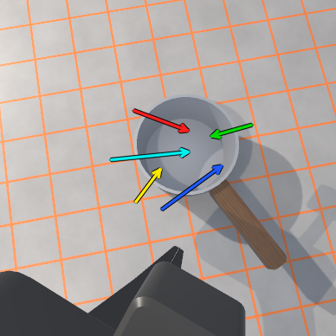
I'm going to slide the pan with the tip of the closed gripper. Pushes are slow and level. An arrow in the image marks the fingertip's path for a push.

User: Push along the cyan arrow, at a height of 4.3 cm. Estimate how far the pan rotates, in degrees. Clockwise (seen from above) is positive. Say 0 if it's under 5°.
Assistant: 0
